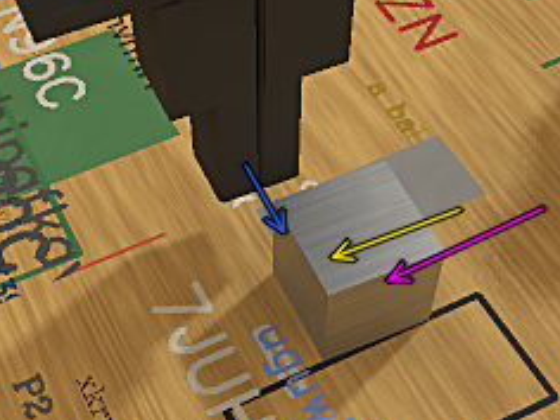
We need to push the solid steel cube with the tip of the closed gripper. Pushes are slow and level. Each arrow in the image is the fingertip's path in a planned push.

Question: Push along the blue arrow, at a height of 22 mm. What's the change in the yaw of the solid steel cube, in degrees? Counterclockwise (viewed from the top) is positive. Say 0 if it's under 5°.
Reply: 14
